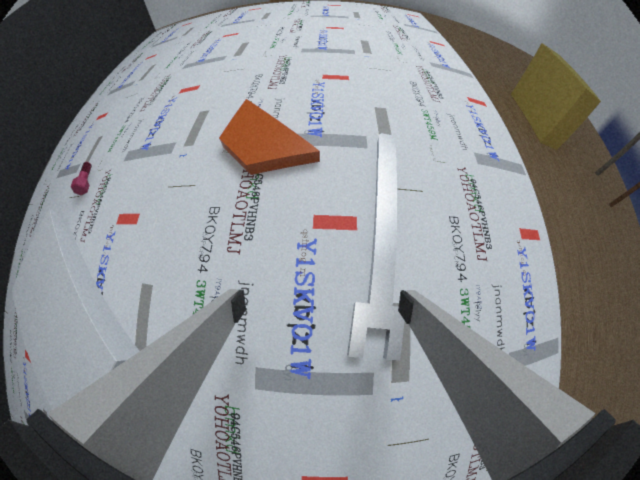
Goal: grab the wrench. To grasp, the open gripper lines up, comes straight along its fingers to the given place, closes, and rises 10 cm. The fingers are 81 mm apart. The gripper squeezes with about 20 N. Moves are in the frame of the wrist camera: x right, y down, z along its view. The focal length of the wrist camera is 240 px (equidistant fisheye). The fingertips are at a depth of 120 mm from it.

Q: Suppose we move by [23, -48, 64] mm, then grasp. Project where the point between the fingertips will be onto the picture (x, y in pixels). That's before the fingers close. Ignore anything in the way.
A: [350, 218]

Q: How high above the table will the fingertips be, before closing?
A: 8 mm

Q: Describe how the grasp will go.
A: It's held firmly, and lifts cleanly.

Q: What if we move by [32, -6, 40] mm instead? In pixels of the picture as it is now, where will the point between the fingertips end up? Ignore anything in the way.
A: [369, 278]

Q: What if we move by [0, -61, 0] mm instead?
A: [322, 181]

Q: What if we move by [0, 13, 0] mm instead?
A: [322, 325]

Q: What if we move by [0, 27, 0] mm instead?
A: [322, 348]

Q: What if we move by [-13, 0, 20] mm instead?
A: [300, 293]

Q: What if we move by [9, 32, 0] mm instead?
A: [338, 357]

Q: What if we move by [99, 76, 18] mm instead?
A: [453, 384]

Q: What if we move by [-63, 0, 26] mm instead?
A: [225, 288]
